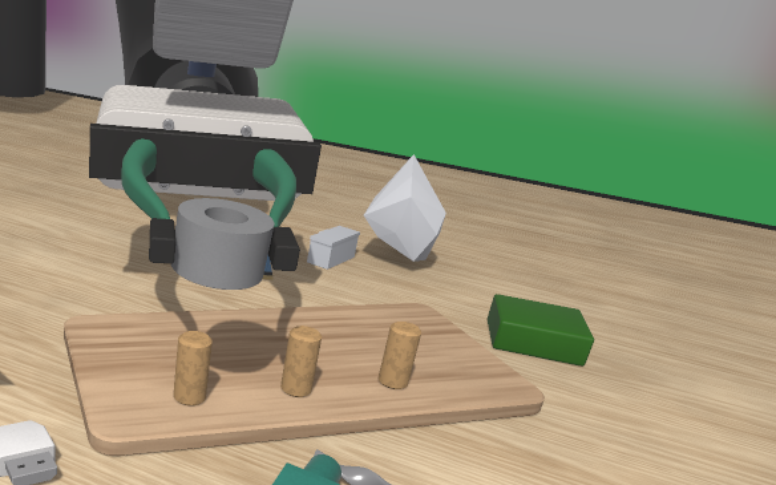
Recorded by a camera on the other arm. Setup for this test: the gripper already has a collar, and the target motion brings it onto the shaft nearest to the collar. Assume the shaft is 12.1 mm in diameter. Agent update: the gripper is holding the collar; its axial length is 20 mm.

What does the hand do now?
Swing the collar's tail end 3.6° left and 2.1° farther from the camera, pivoting on its bottom. Move the collar 4.8 mm left and 3.0 mm closer to the camera. Then push it straight on.

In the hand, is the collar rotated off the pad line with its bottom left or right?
Left
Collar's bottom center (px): (216, 269)
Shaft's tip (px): (195, 337)
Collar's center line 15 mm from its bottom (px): (224, 228)
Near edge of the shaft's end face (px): (194, 343)
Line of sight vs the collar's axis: 66.7°

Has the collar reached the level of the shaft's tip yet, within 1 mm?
No
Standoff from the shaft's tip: 25.2 mm
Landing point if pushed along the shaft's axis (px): (209, 334)
